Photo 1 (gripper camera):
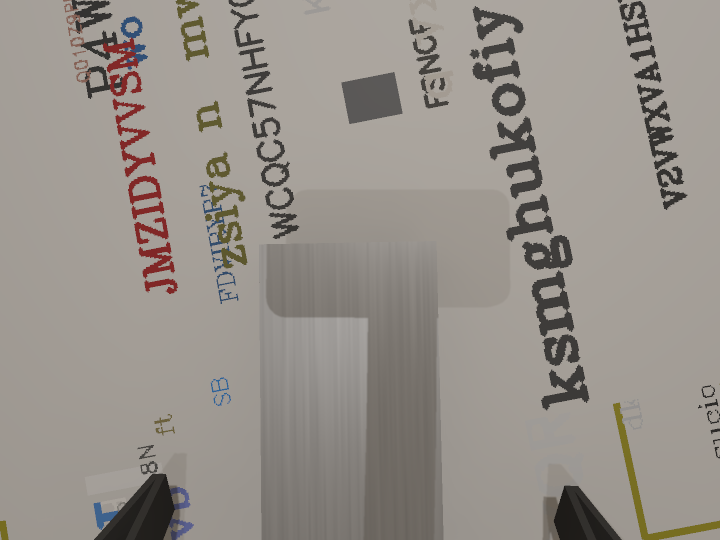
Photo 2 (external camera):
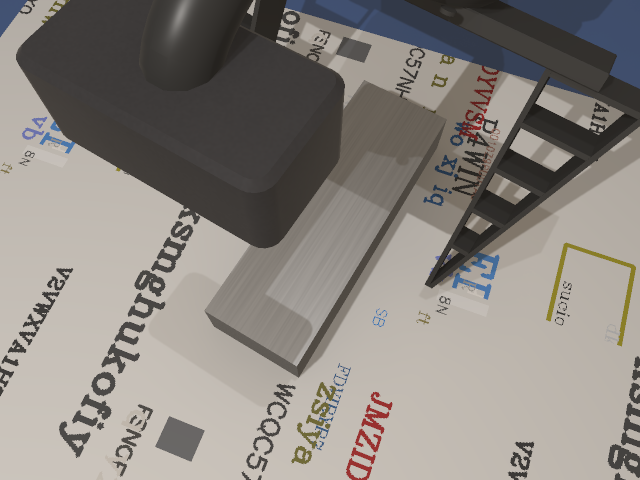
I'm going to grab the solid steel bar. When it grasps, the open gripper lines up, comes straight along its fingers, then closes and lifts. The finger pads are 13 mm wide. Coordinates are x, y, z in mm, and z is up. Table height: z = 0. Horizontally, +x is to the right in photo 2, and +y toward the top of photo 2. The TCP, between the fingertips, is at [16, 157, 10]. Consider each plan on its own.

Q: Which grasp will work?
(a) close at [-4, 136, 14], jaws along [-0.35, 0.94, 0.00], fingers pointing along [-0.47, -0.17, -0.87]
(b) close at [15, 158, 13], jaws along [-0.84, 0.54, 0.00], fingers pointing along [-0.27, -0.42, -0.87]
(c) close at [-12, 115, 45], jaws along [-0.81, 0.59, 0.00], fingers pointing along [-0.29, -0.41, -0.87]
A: (b)
